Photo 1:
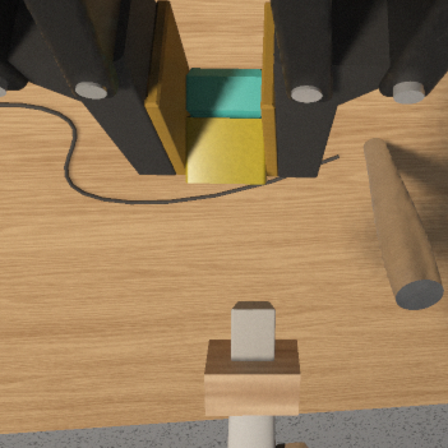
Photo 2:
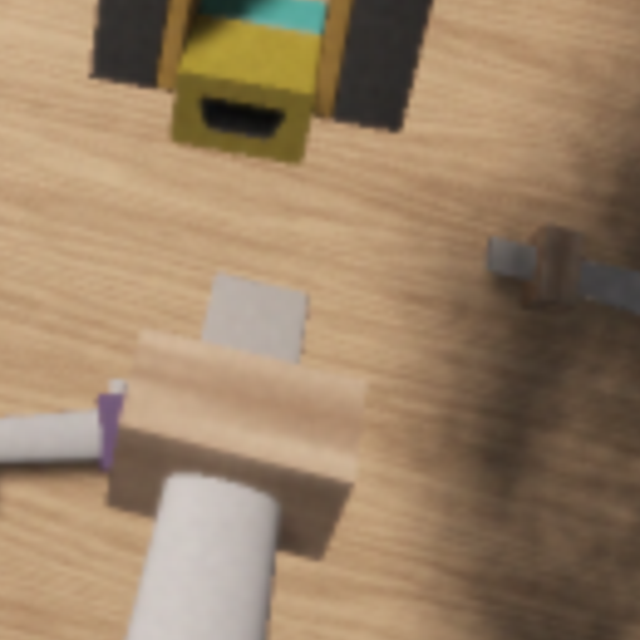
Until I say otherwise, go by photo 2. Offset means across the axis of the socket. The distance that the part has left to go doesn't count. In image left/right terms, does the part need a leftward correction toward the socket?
Yes

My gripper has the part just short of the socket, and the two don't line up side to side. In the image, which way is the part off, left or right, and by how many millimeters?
Right, 6 mm

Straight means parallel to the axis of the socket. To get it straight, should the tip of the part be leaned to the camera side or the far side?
Lean it 7° to the far side.

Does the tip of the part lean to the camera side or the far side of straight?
It leans to the camera side, by 7°.

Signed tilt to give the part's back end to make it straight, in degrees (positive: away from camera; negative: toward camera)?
-7°
